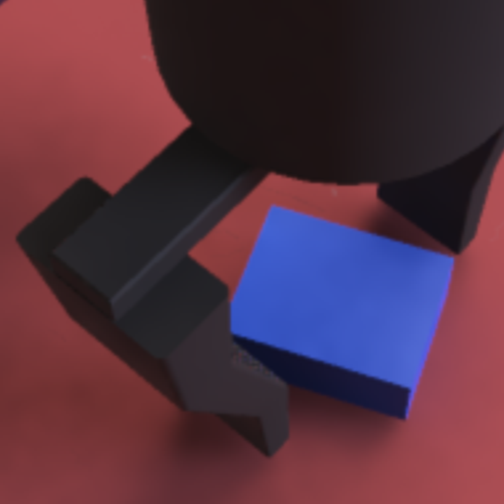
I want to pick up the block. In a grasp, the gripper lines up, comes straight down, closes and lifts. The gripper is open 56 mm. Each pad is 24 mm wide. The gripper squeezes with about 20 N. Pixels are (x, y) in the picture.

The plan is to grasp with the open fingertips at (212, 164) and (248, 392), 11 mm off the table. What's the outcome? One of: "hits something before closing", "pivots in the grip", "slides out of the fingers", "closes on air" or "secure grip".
slides out of the fingers
